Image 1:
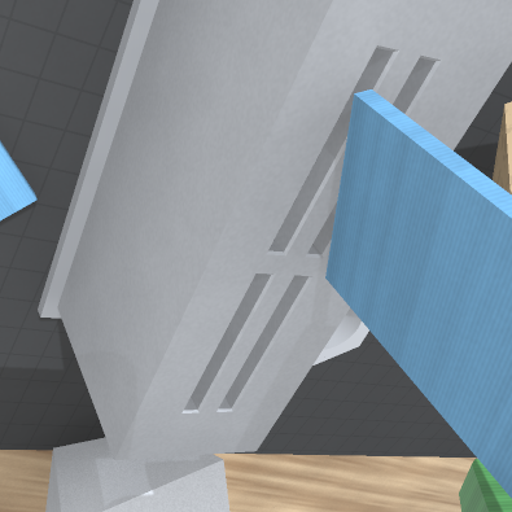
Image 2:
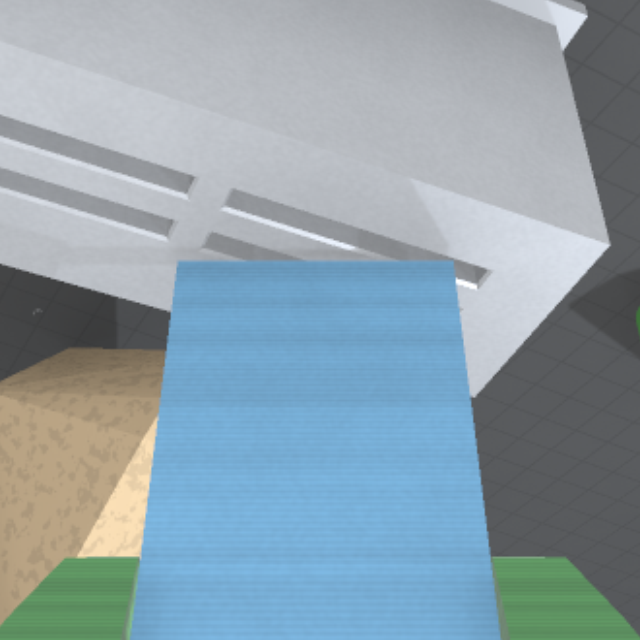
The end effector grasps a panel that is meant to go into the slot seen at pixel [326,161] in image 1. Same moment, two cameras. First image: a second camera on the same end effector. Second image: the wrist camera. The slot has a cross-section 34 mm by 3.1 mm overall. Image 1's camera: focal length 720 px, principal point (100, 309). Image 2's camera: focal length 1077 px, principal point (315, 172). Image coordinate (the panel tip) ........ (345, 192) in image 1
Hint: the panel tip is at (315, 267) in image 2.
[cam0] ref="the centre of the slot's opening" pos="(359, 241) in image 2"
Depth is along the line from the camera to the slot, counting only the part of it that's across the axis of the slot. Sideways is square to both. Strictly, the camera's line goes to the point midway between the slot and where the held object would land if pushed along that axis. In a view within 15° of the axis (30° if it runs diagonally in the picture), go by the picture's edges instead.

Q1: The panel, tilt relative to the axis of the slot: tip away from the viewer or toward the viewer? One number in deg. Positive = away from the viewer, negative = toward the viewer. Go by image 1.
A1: 0.6

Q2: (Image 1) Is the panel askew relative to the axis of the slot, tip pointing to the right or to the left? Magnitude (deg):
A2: Left, 1.3°

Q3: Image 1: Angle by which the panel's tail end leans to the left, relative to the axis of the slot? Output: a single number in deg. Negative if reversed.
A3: -1.3

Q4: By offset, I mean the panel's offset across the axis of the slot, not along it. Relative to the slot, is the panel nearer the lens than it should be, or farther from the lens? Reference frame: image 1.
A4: Farther

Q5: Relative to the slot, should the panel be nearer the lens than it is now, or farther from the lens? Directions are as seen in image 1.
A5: Nearer

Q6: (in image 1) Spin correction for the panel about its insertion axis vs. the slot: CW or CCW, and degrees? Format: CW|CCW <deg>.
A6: CW 22.9

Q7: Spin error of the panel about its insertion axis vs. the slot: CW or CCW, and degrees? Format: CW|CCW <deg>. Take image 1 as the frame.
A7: CCW 22.9

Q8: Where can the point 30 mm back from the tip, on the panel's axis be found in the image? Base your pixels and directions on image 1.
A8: (476, 321)

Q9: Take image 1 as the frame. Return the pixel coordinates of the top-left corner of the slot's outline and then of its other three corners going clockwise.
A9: (377, 49), (395, 53), (285, 253), (269, 252)

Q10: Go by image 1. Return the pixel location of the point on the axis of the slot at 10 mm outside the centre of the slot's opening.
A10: (363, 198)

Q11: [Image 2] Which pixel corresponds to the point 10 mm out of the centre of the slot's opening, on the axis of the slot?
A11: (360, 303)

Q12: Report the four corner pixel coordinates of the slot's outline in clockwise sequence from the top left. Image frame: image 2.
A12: (233, 191), (488, 272), (476, 287), (224, 208)

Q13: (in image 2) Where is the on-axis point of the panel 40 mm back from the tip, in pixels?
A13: (315, 579)

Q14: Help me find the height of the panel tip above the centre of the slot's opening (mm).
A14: 1.7 mm

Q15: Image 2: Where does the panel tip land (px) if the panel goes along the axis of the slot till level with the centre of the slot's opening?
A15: (315, 256)

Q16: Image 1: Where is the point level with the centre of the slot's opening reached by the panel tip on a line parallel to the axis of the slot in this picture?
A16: (339, 186)
